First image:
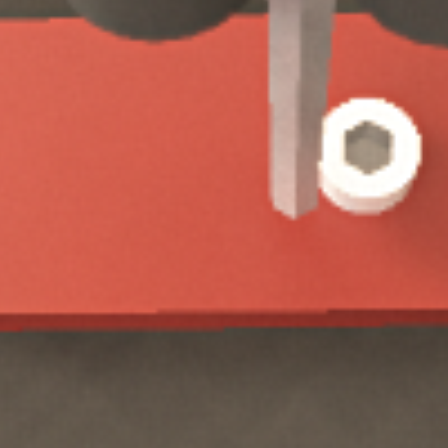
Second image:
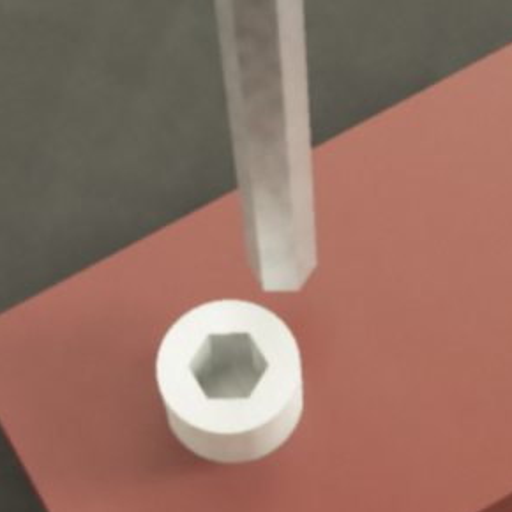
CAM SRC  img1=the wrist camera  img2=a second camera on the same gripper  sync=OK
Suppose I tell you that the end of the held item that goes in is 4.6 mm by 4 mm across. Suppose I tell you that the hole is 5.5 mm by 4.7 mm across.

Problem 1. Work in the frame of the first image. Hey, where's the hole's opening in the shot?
(368, 147)
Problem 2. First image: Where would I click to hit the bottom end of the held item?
(295, 195)
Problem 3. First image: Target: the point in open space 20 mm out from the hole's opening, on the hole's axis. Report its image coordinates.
(382, 70)
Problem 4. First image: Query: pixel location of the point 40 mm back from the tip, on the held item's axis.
(300, 27)
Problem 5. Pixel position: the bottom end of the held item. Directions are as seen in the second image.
(282, 265)
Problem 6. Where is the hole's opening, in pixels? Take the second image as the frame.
(228, 365)
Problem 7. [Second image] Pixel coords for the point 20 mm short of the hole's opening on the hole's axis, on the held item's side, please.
(205, 229)
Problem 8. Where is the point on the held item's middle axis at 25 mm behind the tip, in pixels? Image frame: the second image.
(264, 72)
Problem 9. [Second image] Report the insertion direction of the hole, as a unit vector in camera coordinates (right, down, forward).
[0.05, 0.47, 0.88]
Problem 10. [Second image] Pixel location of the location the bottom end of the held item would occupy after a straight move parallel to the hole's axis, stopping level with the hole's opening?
(282, 266)
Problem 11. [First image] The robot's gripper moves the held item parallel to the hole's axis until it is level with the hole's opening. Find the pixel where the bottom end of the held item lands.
(295, 195)
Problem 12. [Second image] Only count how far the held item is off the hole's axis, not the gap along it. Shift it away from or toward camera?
Toward
